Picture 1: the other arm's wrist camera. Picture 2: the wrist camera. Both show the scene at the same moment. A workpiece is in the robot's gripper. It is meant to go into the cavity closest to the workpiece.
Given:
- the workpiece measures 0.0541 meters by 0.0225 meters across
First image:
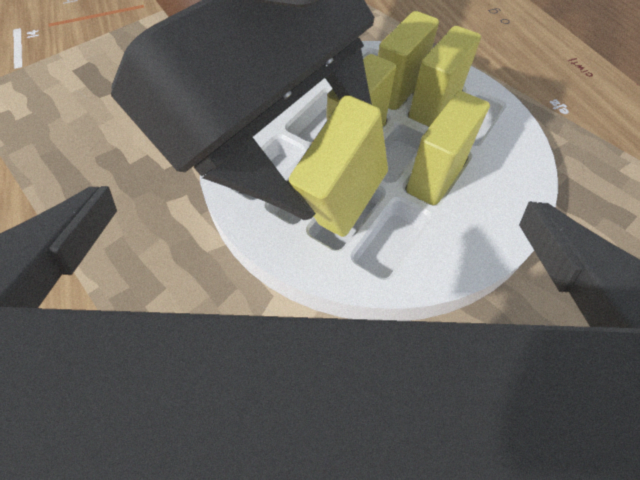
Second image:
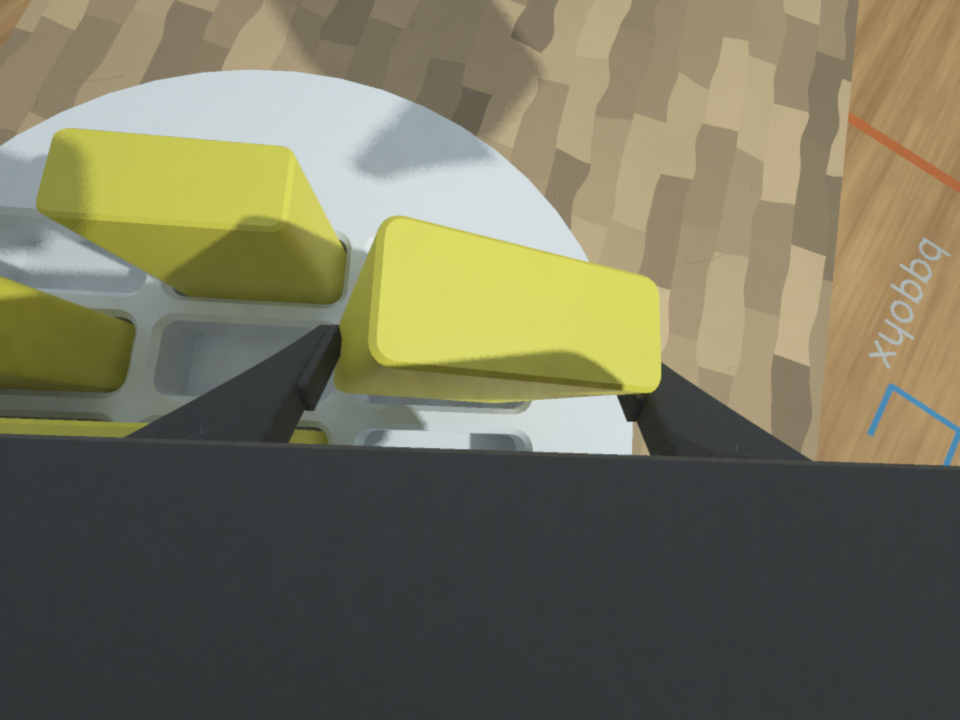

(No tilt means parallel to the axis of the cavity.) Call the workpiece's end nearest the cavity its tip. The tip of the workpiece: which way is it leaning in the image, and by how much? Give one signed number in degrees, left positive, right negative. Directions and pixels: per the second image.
19°
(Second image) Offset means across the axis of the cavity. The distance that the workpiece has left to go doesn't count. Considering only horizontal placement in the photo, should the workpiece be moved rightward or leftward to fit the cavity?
It should be moved rightward.
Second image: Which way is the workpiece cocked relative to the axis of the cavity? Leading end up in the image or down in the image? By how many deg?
up, 3 deg
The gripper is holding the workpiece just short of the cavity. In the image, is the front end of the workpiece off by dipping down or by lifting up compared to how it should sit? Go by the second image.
up
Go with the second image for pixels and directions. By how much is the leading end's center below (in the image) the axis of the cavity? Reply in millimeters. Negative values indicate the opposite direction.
-0.2
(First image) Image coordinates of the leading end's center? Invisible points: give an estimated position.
(352, 195)
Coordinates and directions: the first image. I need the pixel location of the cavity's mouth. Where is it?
(347, 210)
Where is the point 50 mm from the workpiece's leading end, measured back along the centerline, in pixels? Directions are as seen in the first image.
(339, 158)
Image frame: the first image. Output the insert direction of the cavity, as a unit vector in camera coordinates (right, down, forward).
[-0.01, 0.54, 0.84]
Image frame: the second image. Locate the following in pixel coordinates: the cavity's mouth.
(444, 368)
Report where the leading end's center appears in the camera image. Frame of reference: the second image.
(427, 362)
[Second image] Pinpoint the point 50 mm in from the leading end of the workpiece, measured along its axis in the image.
(501, 330)
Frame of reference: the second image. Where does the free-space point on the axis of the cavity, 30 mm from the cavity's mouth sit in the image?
(445, 349)
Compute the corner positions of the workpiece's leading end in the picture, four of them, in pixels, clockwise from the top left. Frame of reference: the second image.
(342, 318), (502, 340), (500, 400), (335, 389)
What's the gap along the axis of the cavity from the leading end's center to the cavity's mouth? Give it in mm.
9.9 mm
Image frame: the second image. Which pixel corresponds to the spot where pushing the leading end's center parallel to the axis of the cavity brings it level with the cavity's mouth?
(428, 367)
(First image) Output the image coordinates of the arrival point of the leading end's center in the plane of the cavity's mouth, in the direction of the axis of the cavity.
(351, 204)
